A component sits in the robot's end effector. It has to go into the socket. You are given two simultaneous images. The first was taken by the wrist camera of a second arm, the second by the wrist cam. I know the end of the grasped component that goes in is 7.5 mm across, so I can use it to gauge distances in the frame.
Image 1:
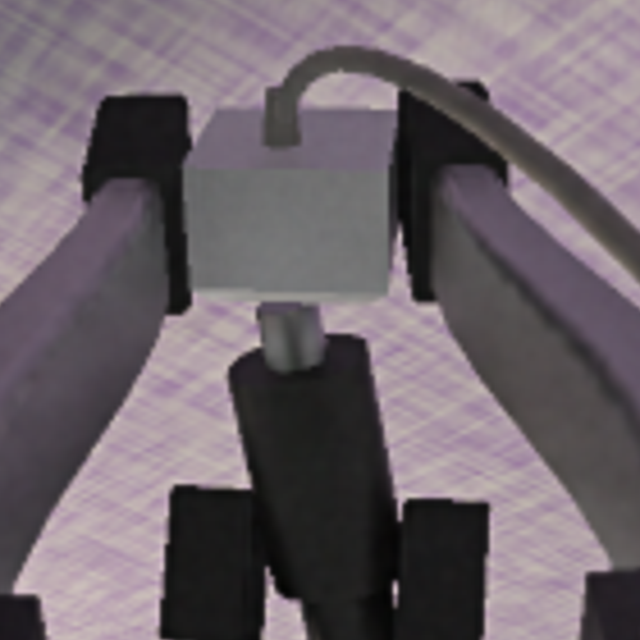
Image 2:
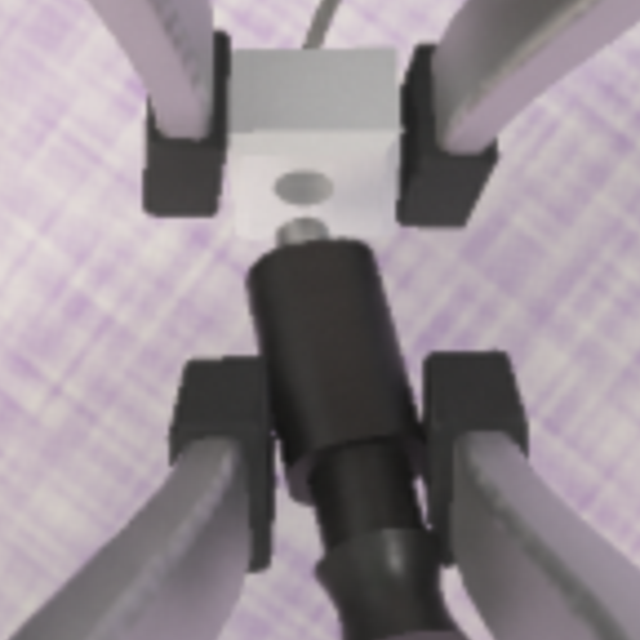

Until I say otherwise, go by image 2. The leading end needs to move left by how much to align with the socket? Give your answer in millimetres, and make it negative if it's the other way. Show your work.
Leading end at (300, 234), socket at (303, 188)
Gap along the axis ≈ 4.8 mm
Pushed straight in, it lands at (300, 204)
Its miss has a component of 3.6 px left
Scale that way ≈ 7.72 px/mm
Offset = 3.6 / 7.72 = 0.5 mm
Final answer: -0.5

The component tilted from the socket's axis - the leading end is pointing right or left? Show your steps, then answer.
Leading end at (300, 234)
50 mm back along its center line: (384, 580)
If it were straight, that would be at (304, 602)
The difference has a component of 79.4 px right
At about 8.91 px/mm, that's 79.4 / 8.91 = 8.9 mm
Its tail end leans asin(8.9 / 50) = 10° that way, so its leading end points left
Final answer: left

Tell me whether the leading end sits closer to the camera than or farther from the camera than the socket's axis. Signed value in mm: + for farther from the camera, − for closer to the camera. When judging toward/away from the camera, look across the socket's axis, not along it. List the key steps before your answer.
Image 2: leading end at (300, 234), socket at (303, 188)
Image 1: leading end at (285, 302), socket at (285, 276)
Let g be the gap along the axis, d the offset away from image 2's camera, and s the offset to the right in image 2
s ≈ -0.5 mm
In image 2 it looks 6.0 mm out along the axis: 0.81 g + 0.59 d = 6.0
In image 1 it looks 3.1 mm out along the axis: 0.92 g - 0.39 d + 0.05 s = 3.1
Solving: g = 4.9 mm, d = 3.5 mm
Final answer: 3.5

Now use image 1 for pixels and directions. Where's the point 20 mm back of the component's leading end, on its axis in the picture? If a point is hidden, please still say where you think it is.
(317, 456)

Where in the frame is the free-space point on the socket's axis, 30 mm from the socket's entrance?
(291, 502)

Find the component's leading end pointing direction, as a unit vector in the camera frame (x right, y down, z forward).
[-0.19, -0.95, -0.24]

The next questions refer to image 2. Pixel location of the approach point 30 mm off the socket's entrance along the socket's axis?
(306, 394)

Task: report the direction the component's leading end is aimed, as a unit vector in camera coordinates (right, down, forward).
[-0.20, -0.86, 0.47]

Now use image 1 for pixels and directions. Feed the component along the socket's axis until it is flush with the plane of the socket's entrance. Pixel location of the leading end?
(284, 264)

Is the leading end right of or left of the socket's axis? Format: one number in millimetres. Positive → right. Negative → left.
0.0

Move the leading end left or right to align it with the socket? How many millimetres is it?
0.0 mm
